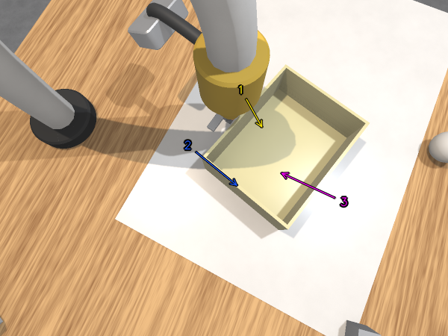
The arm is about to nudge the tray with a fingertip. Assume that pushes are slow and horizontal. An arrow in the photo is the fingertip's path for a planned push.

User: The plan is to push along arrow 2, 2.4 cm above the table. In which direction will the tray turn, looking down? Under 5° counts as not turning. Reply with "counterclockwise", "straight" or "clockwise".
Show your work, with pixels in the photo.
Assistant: The push goes from (196, 152) to (236, 185).
In the photo, it goes mostly right.
The center of mass is at (280, 149).
The push's line passes below the center of mass.
Pushing right, below the center of mass, turns it counterclockwise.
Answer: counterclockwise
